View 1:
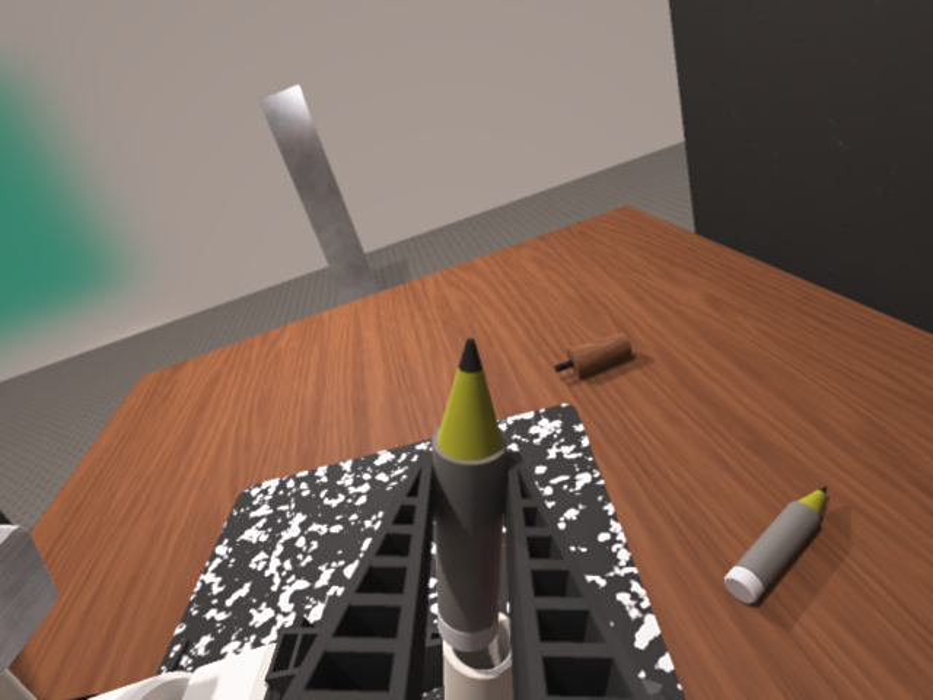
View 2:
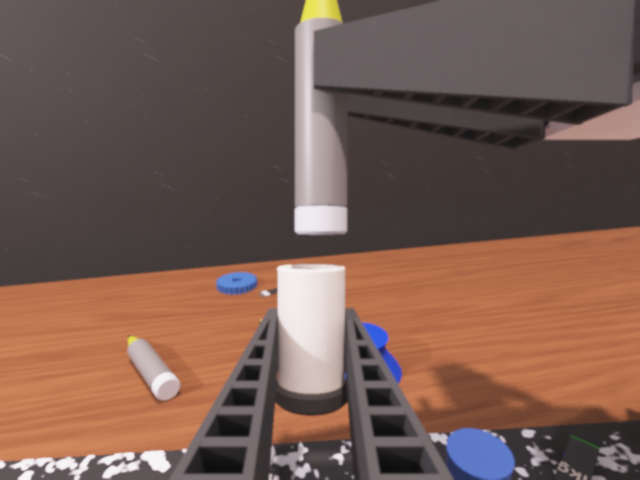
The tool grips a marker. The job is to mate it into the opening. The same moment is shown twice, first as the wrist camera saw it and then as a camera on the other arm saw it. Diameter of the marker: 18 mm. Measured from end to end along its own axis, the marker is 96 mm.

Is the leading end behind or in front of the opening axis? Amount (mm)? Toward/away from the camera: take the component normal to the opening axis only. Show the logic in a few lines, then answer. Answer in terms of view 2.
View 2: leading end at (321,234), opening at (311,267)
View 1: leading end at (468,625), opening at (481,640)
Let g be the gap along the axis, d the offset away from view 2's camera, and s the offset to the right in view 2
s ≈ 3.4 mm
In view 2 it looks 11.5 mm out along the axis: 1.0 g + 0.09 d = 11.5
In view 1 it looks -4.2 mm across the axis (right is positive): 1.0 d + 0.02 s = -4.2
Solving: g = 11.9 mm, d = -4.3 mm
So: In front, 4.3 mm
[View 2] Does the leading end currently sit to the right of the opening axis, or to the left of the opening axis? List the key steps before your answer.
Leading end at (321,234), opening at (311,267)
Gap along the axis ≈ 11.9 mm
Pushed straight in, it lands at (321,268)
Its miss has a component of 9.7 px to the right
Scale that way ≈ 2.82 px/mm
Offset = 9.7 / 2.82 = 3.4 mm
So: Right
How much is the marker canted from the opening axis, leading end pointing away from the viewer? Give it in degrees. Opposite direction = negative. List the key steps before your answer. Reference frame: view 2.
If it were straight, the marker would be seen about 90° from end-on
It's seen about 90° from end-on
Its back end leans 90 - 90 = 0°
So: 0
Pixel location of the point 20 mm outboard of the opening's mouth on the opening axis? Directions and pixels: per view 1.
(482,598)
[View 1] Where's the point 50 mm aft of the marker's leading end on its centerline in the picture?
(469,500)
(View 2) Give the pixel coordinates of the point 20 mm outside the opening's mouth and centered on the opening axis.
(311,211)
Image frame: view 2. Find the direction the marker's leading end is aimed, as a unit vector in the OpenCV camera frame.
[0.00, 1.00, 0.03]
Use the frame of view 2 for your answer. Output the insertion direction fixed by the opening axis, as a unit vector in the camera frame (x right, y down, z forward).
[0.00, 1.00, 0.03]
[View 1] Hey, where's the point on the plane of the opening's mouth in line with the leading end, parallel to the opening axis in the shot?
(467,650)
